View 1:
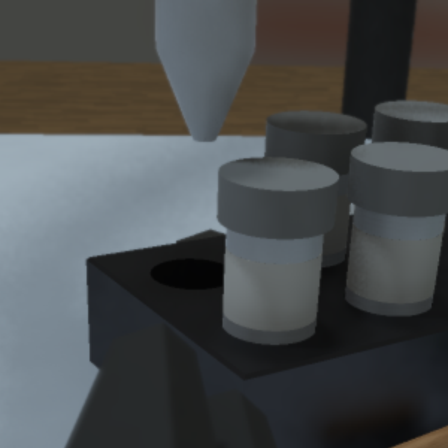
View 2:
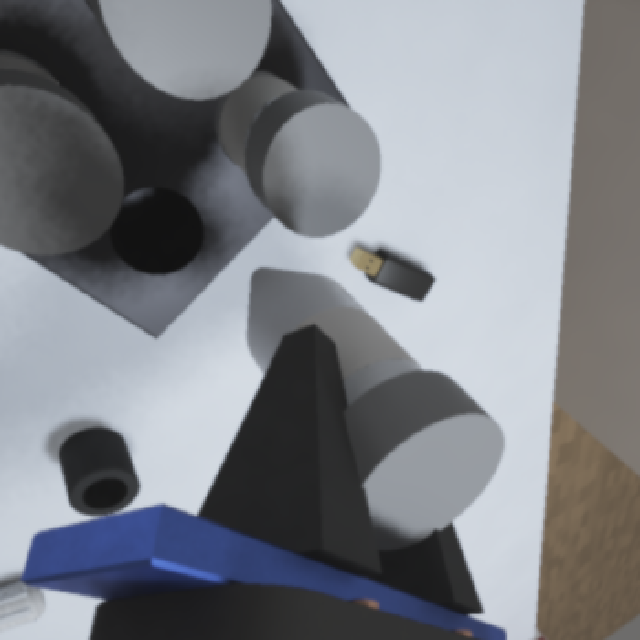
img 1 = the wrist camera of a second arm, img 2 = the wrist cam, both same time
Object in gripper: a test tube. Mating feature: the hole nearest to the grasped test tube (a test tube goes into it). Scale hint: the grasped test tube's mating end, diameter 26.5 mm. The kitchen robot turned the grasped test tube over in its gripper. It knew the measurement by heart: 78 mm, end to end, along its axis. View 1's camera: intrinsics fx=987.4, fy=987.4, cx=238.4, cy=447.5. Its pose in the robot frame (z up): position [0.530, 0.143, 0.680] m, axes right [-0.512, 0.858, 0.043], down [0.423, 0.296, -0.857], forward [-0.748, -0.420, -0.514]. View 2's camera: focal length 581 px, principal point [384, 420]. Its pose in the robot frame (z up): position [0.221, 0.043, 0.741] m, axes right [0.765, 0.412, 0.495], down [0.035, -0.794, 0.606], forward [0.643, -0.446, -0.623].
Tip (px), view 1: [204, 139]
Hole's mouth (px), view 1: [192, 273]
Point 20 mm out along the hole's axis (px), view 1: [194, 212]
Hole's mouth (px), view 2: [158, 233]
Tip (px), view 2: [262, 278]
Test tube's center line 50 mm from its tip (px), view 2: [355, 393]
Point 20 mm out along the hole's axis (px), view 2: [177, 262]
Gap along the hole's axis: 46.0 mm
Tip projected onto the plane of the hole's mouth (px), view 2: [207, 210]
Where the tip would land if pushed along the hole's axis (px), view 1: [200, 292]
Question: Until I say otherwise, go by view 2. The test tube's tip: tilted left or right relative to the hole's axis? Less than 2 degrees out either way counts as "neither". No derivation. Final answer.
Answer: neither
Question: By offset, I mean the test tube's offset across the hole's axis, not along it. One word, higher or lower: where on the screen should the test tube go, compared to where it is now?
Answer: lower
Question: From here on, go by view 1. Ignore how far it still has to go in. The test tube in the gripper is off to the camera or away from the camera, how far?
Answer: To the camera, 15.9 mm.
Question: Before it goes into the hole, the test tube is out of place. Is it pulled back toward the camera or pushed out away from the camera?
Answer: Pulled back
